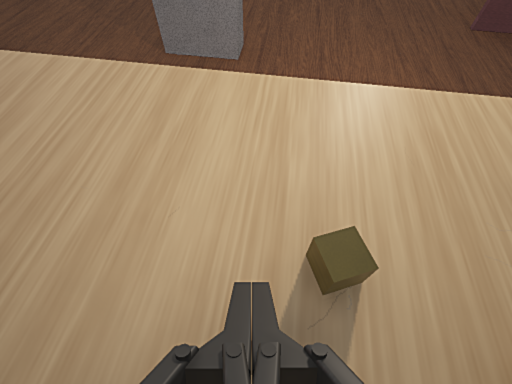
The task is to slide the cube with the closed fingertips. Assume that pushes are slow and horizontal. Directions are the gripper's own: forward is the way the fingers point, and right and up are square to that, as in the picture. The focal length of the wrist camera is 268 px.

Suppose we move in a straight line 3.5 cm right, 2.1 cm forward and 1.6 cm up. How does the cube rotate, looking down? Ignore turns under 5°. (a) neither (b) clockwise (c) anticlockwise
b

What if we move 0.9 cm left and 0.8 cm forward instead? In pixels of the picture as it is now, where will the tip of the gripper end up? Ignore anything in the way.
[233, 292]

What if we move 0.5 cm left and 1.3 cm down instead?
[241, 327]

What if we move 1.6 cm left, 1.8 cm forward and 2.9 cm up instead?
[216, 225]

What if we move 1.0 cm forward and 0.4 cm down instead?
[251, 296]

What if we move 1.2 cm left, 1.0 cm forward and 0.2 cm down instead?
[227, 293]
